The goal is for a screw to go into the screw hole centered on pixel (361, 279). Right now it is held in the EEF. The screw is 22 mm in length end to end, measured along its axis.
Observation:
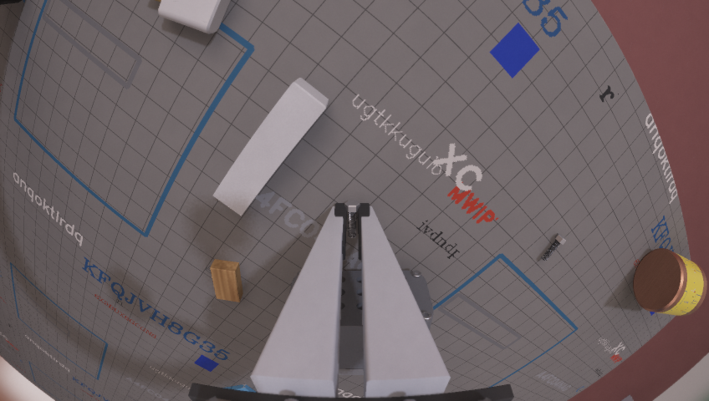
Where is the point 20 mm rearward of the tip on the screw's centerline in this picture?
(352, 206)
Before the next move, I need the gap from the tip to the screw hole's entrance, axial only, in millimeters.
26.3 mm
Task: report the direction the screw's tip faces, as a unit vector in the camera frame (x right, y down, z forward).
[-0.01, 0.90, 0.43]
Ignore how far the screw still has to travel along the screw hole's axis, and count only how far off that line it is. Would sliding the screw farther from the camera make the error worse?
Yes
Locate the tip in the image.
(352, 236)
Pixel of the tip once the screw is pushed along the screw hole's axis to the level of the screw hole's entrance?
(352, 269)
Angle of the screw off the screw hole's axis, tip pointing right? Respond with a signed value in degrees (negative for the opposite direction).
-1
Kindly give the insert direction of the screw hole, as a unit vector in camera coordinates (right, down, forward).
[0.00, 0.88, 0.47]
